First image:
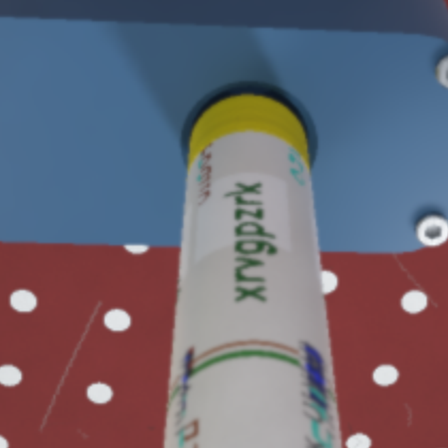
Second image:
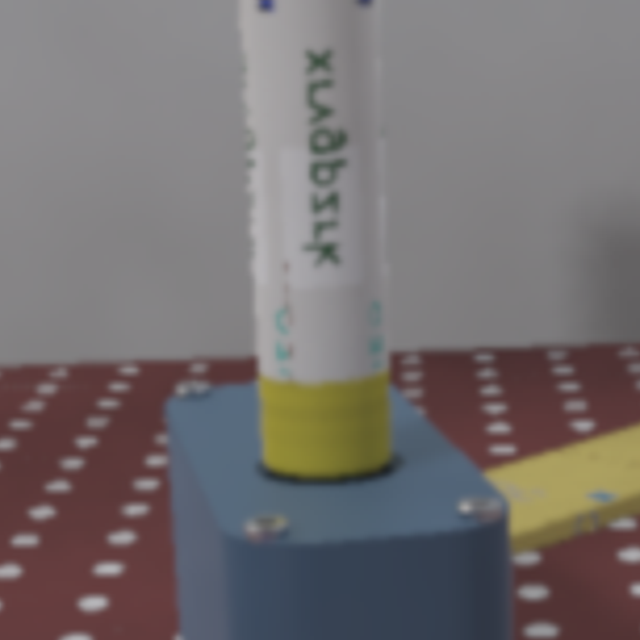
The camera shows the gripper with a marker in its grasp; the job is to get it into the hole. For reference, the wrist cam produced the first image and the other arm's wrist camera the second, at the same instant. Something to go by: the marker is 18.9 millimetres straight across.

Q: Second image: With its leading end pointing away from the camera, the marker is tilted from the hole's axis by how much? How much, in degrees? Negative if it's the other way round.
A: 0
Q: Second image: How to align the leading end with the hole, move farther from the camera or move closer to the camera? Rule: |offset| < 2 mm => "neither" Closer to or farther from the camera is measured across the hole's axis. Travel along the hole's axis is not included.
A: neither
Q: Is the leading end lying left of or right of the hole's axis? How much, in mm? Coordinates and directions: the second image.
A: 0.2 mm left
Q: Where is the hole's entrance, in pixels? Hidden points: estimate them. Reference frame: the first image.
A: x=249, y=144
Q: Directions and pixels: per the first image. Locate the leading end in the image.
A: x=248, y=146
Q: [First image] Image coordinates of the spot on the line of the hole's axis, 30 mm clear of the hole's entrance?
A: x=250, y=237
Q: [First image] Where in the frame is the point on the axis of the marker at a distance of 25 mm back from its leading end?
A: x=249, y=222
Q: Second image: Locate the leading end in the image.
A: x=327, y=463
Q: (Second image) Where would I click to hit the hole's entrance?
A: x=329, y=464
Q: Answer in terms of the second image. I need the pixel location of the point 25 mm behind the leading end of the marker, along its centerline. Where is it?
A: x=320, y=295
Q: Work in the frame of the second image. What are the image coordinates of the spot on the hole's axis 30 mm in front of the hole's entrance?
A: x=321, y=262
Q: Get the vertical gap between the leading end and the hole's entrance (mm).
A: 0.2
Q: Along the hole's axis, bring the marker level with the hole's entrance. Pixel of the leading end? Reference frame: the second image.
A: x=327, y=464
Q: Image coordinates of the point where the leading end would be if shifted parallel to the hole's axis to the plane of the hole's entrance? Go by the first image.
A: x=248, y=145
